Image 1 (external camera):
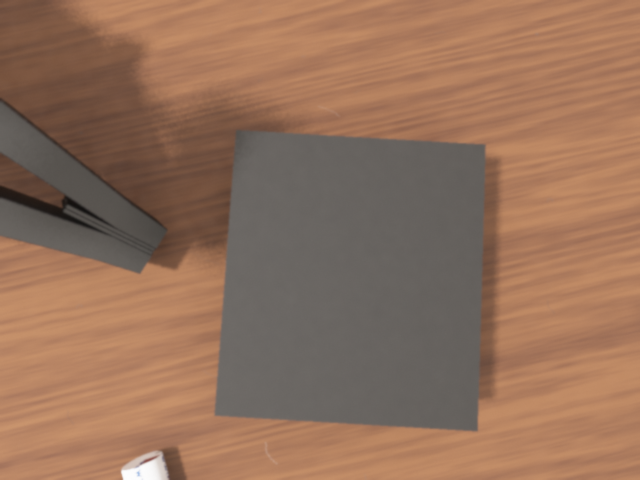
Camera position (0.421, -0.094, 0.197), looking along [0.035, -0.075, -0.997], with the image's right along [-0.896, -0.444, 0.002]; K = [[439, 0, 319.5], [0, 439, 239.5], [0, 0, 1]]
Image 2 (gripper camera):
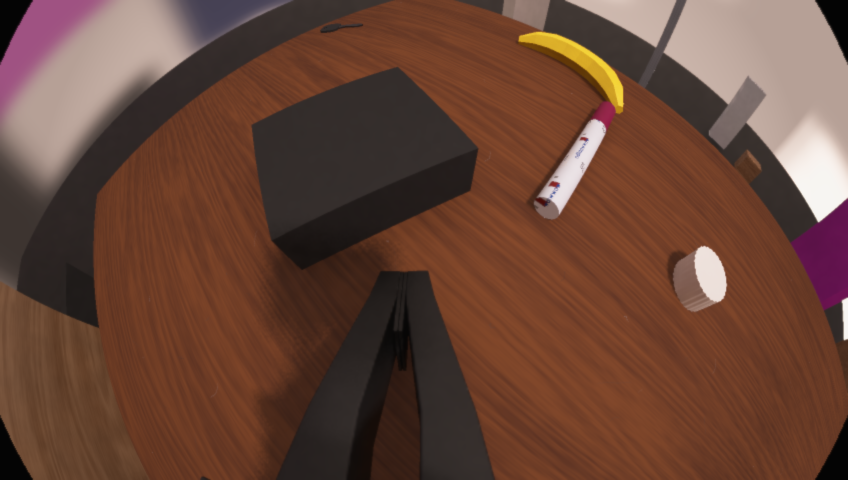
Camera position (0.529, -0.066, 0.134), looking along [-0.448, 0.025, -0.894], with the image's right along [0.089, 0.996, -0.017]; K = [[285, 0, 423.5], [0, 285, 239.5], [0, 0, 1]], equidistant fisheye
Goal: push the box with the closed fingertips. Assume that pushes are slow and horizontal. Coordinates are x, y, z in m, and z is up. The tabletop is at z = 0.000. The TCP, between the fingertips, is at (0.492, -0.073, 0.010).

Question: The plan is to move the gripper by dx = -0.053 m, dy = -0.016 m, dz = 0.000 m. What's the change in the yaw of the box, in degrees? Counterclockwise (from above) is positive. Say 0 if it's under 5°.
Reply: 0
